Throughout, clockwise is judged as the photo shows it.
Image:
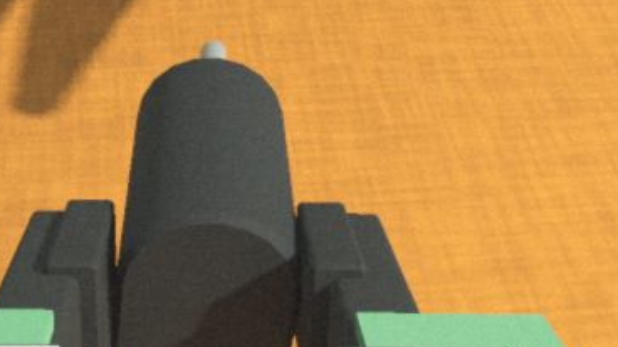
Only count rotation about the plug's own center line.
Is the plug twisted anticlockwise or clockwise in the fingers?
Clockwise
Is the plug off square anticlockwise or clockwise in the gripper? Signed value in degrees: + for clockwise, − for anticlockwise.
6
